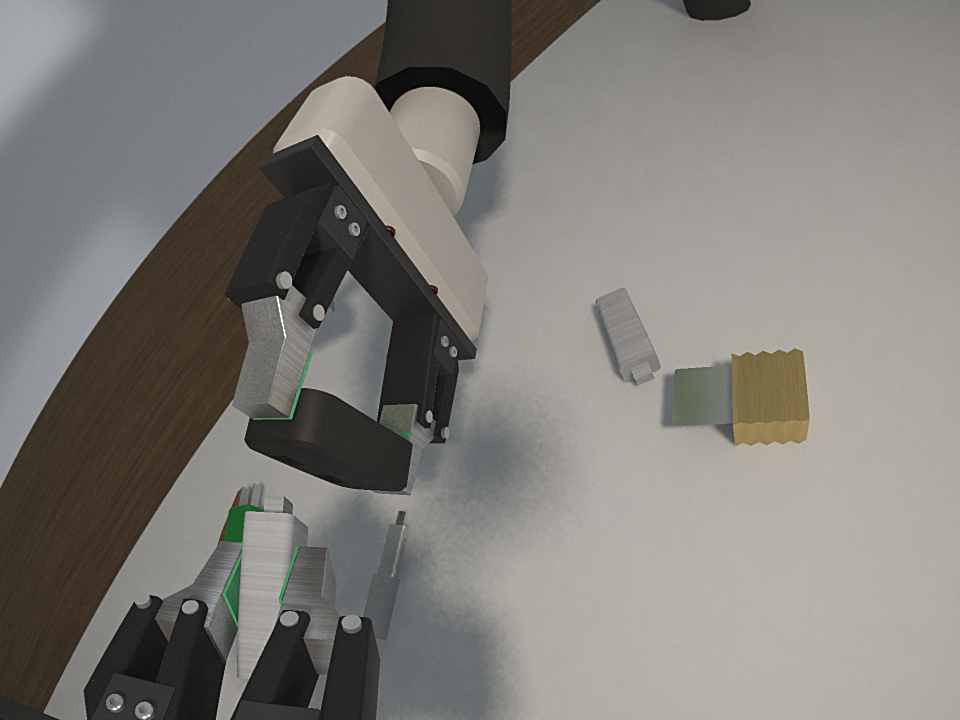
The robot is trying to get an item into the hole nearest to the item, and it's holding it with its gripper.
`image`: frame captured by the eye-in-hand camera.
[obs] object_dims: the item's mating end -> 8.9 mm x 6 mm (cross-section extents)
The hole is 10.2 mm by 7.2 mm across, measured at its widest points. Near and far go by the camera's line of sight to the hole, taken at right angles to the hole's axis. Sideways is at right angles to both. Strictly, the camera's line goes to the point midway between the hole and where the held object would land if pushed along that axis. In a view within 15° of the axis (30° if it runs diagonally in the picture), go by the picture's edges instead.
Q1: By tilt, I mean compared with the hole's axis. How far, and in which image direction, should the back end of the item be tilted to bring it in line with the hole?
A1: 5° to the left

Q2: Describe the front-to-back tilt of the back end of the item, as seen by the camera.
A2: Leaning toward the camera

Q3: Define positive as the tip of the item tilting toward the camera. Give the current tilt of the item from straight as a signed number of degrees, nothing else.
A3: -9

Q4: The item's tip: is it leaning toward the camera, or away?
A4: away
